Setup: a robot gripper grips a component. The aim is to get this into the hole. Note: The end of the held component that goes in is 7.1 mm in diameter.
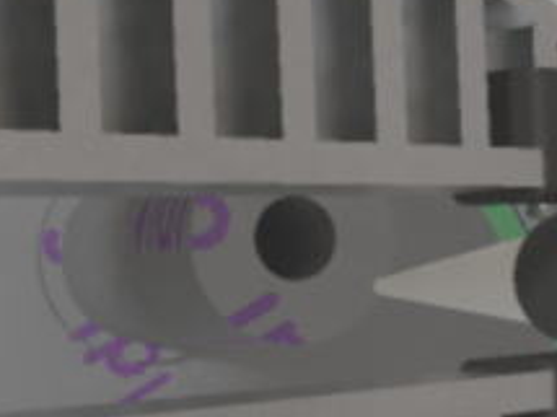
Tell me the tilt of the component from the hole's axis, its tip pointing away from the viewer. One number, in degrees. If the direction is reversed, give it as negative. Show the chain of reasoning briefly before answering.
Tip at (381, 286)
30 mm back along its center line: (495, 280)
If it were straight, that would be at (531, 278)
The difference has a component of 35.4 px toward the viewer
At about 12.05 px/mm, that's 35.4 / 12.05 = 2.9 mm
Its tail end leans asin(2.9 / 30) = 6° that way, so its tip points away from the viewer
=> 6

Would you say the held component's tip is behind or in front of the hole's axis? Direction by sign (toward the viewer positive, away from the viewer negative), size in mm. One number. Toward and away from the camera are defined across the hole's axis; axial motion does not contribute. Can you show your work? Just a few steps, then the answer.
Tip at (381, 286), hole at (295, 238)
Gap along the axis ≈ 4.0 mm
Pushed straight in, it lands at (364, 287)
Its miss has a component of 64.7 px away from the viewer
Scale that way ≈ 10.66 px/mm
Offset = 64.7 / 10.66 = 6.1 mm
=> -6.1

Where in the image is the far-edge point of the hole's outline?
(336, 235)

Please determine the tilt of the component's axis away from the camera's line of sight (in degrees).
16

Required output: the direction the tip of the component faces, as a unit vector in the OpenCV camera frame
[-0.41, 0.05, 0.91]

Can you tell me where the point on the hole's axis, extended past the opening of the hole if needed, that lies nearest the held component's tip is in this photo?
(311, 236)
